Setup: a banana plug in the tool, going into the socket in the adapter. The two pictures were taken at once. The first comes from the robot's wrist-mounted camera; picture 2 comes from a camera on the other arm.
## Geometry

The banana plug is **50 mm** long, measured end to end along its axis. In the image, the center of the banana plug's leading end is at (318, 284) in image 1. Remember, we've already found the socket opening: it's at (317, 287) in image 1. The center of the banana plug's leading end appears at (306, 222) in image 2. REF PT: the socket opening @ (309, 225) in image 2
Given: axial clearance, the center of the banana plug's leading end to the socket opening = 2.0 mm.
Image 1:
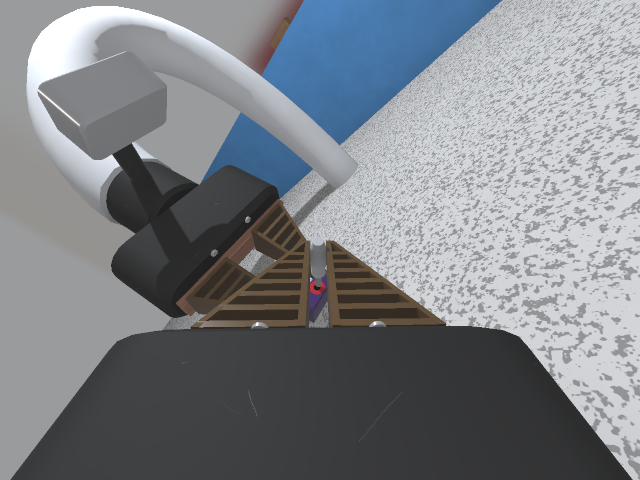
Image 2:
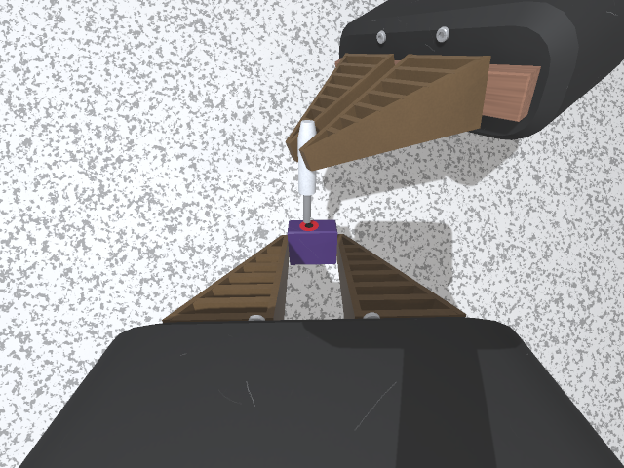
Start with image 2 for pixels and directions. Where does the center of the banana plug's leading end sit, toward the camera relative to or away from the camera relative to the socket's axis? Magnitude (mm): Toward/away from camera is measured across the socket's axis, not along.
0.3 mm away
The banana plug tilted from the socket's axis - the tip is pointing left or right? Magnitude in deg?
2° left
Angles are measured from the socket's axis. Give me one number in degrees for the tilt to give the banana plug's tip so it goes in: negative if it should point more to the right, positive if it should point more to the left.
-2°
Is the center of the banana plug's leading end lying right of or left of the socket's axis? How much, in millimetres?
1.1 mm left
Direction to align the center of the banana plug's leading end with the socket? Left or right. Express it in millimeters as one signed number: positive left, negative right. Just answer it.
-1.1
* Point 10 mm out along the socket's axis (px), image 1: (317, 279)
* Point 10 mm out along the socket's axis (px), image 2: (308, 209)
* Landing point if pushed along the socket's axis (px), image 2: (307, 225)
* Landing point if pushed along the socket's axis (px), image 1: (318, 286)
